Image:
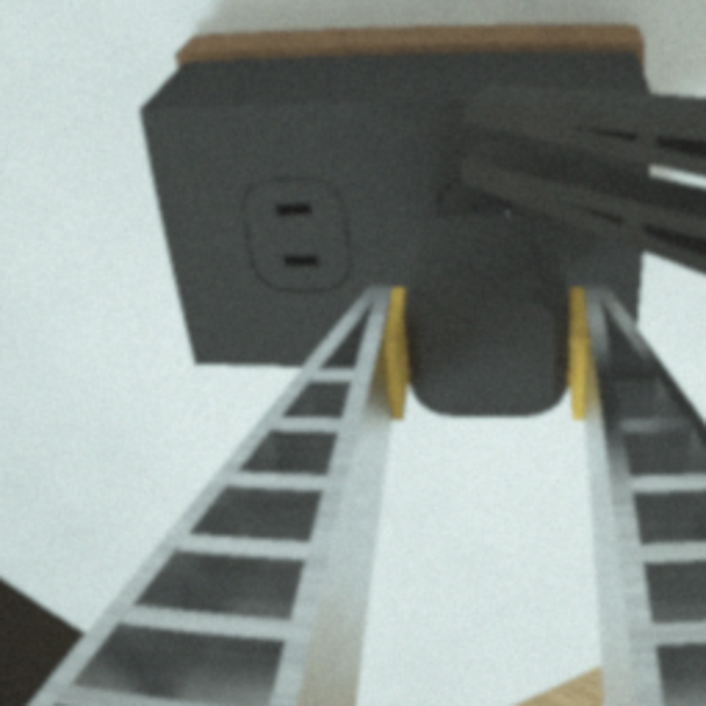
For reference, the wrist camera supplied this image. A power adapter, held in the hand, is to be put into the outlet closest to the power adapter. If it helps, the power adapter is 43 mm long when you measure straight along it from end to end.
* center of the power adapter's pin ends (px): (492, 233)
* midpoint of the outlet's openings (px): (492, 235)
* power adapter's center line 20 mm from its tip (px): (490, 285)
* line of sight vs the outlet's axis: 30°
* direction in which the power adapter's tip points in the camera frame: [0.02, -0.49, 0.87]
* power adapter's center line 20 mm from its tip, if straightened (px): (490, 285)
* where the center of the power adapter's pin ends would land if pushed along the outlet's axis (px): (492, 232)
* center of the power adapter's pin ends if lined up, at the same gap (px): (492, 236)
